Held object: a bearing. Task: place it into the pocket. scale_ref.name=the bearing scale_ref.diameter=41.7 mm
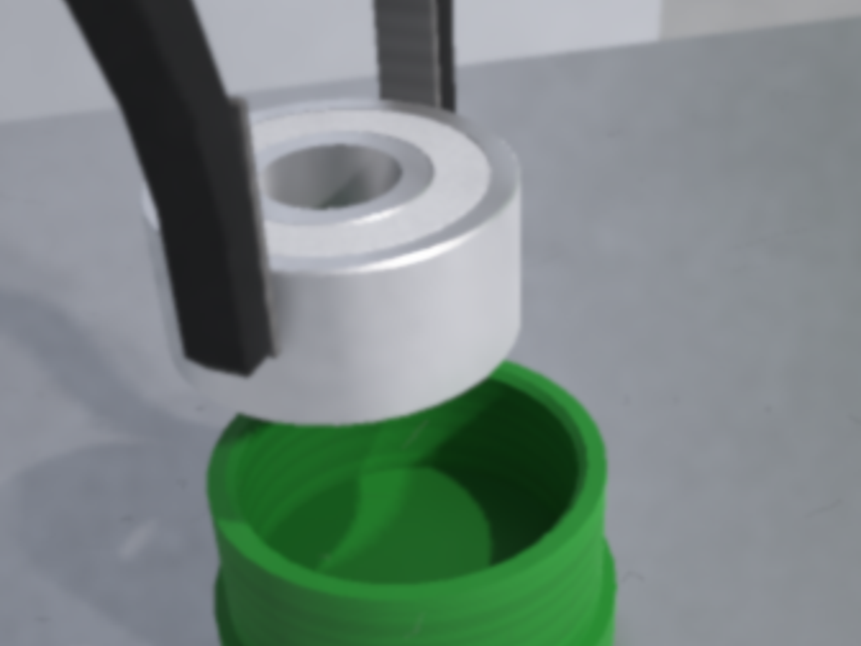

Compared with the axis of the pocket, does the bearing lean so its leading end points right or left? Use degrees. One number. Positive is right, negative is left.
0.0
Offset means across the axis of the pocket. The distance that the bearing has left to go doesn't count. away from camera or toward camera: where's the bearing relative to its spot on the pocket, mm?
away from camera, 7 mm
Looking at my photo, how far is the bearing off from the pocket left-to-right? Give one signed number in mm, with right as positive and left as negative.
-6 mm
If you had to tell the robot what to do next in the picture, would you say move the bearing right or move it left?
I'd say move it right.
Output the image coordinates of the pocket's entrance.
x=406, y=458
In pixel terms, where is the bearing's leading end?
x=344, y=318
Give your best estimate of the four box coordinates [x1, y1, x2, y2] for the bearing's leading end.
[168, 233, 518, 424]
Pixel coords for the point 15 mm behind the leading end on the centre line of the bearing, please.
x=333, y=205
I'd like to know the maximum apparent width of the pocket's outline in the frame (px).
345 px
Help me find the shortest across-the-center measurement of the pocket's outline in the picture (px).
215 px
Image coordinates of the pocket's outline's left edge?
x=234, y=473
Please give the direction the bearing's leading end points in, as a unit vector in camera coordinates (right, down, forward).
[0.04, 0.79, 0.62]
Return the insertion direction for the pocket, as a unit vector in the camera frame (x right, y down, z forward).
[0.04, 0.79, 0.62]
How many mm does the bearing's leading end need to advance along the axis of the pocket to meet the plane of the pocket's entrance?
17 mm
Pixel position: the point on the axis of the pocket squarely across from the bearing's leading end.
x=398, y=345
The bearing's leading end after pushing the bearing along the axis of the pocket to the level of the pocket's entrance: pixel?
x=355, y=430
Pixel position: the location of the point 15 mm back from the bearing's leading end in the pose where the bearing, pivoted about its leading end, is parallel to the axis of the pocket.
x=333, y=205
